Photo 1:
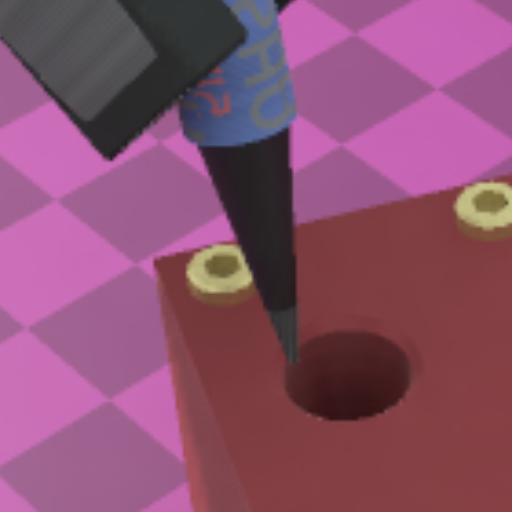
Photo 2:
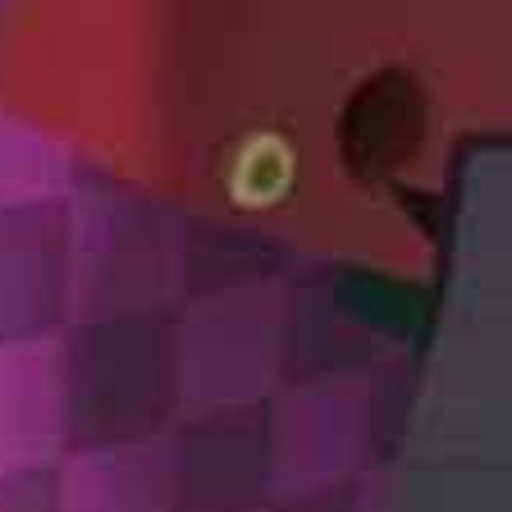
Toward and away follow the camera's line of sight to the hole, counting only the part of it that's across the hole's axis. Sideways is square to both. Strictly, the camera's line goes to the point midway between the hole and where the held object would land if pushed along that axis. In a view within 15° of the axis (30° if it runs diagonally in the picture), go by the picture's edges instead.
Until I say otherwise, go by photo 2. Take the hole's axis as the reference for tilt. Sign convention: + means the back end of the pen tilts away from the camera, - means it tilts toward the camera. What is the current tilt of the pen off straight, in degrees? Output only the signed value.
-17

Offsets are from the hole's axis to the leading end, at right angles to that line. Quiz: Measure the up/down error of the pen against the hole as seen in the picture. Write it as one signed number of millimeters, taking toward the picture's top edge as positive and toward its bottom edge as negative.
-4.8 mm
